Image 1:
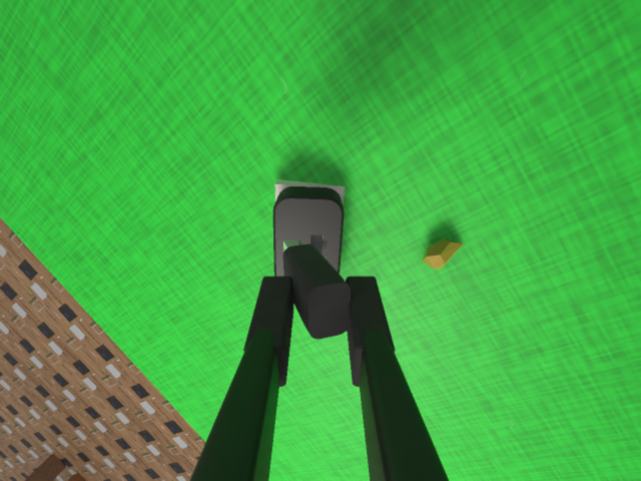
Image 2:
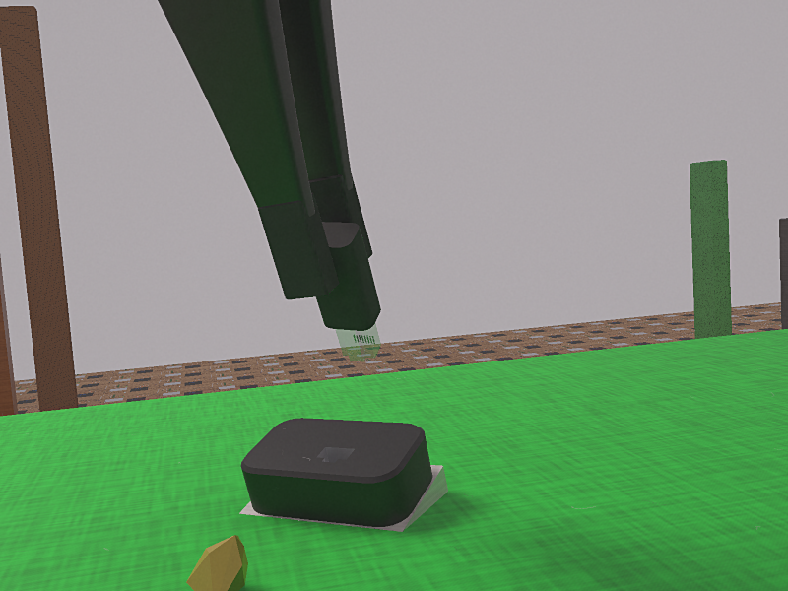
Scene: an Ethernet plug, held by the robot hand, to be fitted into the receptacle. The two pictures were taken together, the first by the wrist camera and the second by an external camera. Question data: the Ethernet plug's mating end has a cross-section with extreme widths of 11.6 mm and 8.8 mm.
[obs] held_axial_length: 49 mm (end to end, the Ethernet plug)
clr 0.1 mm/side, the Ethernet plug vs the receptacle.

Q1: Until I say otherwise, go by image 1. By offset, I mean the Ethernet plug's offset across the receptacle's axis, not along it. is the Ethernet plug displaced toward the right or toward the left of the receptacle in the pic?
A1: toward the left
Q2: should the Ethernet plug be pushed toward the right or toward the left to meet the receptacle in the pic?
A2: toward the right
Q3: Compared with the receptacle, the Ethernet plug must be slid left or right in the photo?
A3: Right
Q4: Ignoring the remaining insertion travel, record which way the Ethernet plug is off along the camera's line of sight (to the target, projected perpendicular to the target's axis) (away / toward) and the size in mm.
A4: Toward, 12 mm
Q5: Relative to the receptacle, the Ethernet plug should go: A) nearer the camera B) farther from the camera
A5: B
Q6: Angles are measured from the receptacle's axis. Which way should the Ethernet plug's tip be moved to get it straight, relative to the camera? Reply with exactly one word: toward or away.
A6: toward
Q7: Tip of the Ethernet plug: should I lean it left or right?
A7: Right.
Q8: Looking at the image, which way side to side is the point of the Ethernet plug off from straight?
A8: Left
